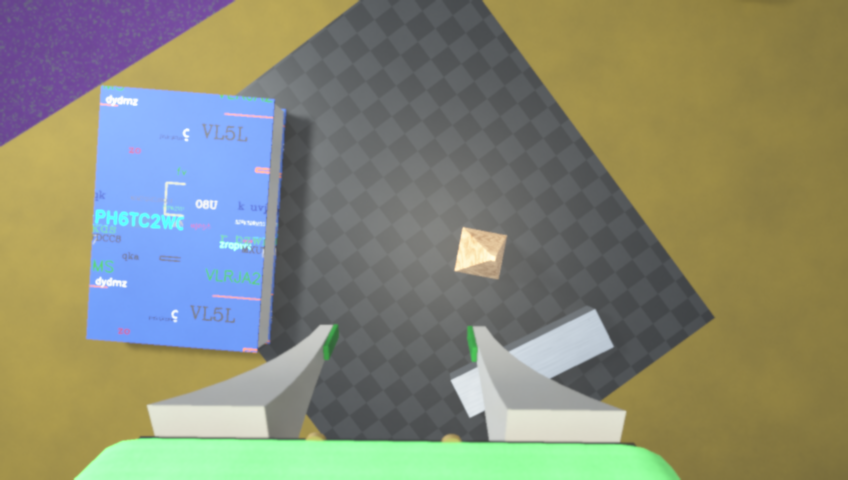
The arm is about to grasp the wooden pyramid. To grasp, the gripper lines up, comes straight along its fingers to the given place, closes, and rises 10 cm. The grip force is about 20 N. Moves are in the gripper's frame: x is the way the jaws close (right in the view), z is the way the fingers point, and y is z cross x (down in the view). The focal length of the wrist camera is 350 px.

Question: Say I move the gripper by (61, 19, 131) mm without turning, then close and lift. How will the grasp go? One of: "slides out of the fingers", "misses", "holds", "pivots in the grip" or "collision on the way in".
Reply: holds

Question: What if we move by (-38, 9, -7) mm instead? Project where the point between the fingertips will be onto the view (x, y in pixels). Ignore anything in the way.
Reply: (317, 356)

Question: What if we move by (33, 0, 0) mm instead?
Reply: (475, 332)

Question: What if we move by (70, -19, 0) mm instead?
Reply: (561, 294)

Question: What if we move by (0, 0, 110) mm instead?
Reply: (412, 254)

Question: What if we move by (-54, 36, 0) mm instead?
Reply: (292, 394)

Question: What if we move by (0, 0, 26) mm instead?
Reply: (406, 305)

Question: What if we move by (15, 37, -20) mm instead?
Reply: (434, 431)
